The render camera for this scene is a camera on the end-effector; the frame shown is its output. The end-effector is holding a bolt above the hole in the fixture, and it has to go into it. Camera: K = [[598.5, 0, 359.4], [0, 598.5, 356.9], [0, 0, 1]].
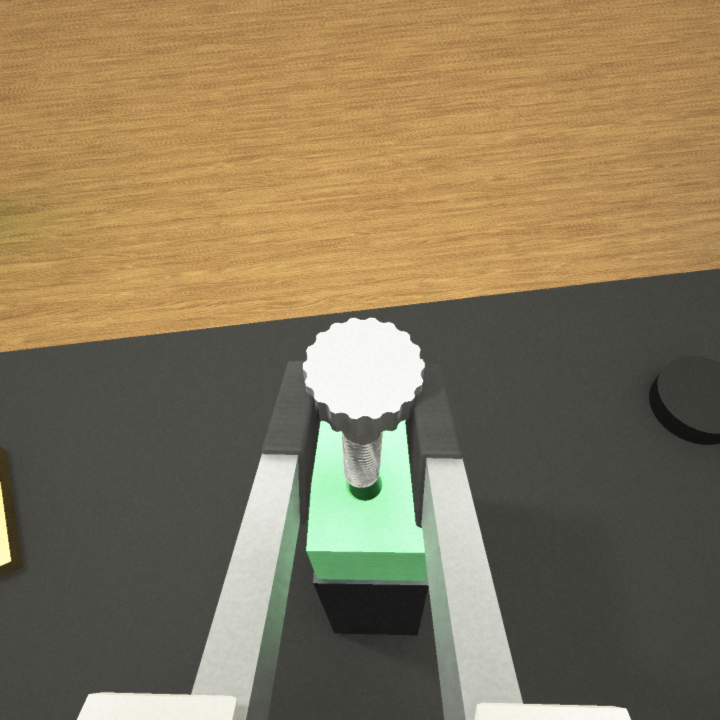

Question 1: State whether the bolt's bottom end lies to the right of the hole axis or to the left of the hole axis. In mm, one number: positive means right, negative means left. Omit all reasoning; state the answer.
-1
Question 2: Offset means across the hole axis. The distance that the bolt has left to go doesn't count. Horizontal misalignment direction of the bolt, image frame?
left
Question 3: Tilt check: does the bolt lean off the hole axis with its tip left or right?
Left
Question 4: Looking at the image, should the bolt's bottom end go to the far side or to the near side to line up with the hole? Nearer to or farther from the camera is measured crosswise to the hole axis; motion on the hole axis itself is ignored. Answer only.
Far side
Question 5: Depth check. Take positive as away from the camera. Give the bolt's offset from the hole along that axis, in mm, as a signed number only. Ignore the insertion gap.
-10
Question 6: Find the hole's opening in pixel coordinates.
(365, 483)
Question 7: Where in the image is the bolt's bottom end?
(361, 471)
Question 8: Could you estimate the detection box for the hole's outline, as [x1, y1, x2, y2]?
[348, 467, 382, 499]
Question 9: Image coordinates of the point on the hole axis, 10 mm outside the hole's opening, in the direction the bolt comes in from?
(364, 472)
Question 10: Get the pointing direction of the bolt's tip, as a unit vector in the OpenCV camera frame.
[-0.01, 0.56, 0.83]
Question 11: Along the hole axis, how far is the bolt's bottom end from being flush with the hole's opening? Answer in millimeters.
34 mm
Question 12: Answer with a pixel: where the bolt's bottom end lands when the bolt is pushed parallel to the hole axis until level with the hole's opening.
(364, 508)
